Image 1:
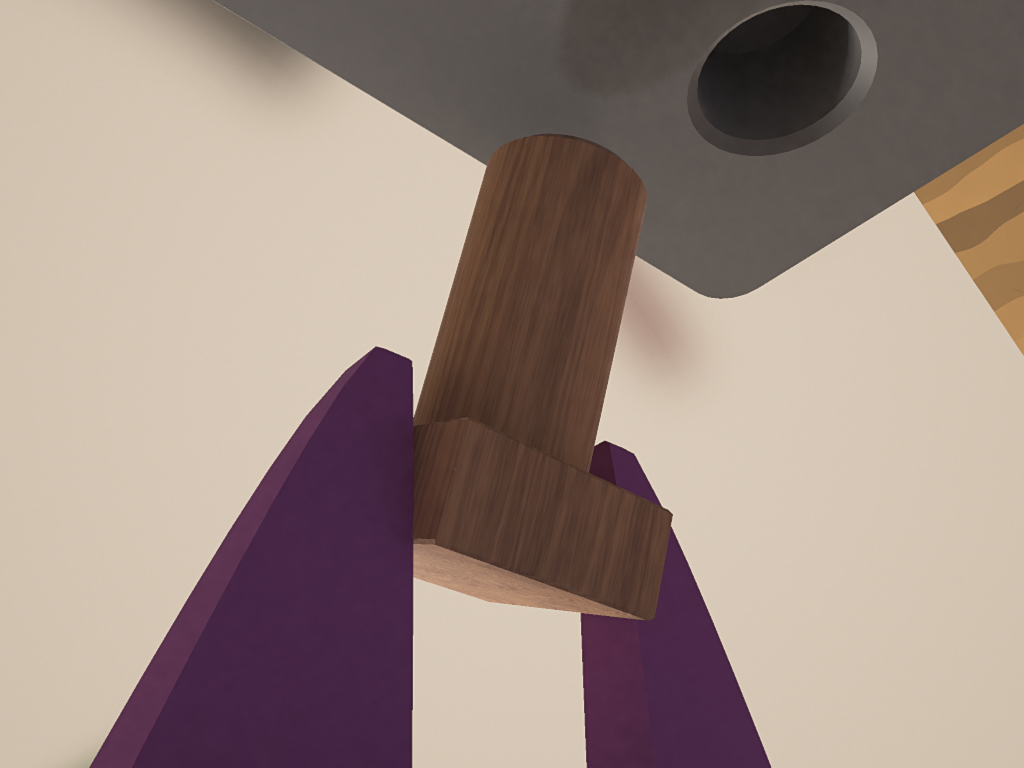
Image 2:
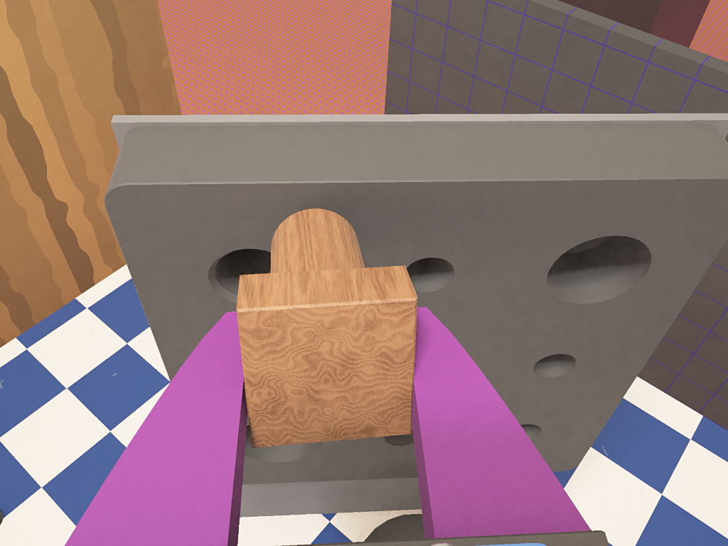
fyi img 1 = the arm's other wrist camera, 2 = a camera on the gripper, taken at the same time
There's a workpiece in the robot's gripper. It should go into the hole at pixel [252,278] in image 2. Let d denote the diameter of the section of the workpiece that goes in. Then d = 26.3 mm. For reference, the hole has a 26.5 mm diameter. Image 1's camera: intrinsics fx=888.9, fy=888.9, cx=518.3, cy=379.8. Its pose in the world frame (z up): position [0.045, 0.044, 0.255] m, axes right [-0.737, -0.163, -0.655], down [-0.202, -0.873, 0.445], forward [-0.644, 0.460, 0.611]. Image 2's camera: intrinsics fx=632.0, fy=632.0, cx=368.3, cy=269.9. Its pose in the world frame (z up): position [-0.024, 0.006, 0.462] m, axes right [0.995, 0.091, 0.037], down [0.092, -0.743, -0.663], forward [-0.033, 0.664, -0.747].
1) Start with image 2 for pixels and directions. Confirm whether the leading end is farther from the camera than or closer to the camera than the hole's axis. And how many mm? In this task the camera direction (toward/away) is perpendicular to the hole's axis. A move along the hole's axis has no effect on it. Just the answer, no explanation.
closer, 30.5 mm
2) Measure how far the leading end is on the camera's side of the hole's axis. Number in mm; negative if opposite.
30.5
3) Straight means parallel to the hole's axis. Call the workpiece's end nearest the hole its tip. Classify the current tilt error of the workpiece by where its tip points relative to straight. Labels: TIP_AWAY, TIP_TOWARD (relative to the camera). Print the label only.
TIP_AWAY
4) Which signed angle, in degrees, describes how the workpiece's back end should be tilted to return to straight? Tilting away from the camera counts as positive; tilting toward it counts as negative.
+21°
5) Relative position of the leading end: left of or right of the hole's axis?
right
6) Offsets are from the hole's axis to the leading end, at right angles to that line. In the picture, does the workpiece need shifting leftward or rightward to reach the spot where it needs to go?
It needs shifting leftward.
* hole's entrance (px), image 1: (780, 85)
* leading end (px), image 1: (568, 177)
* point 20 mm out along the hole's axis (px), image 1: (808, 171)
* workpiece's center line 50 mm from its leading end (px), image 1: (494, 471)
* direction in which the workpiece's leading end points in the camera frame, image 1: [0.23, -0.91, 0.33]
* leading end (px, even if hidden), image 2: (314, 246)
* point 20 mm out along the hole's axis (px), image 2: (249, 325)
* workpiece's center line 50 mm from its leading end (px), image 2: (325, 337)
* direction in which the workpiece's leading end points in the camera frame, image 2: [-0.13, -0.46, 0.88]
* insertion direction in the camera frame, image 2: [-0.06, -0.75, 0.66]
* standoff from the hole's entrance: 12.2 mm
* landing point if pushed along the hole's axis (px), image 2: (314, 218)
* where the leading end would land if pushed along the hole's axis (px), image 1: (562, 126)
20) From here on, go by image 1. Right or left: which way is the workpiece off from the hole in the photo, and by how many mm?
Left, 35.9 mm
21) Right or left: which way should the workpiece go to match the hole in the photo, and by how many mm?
Right, 35.9 mm
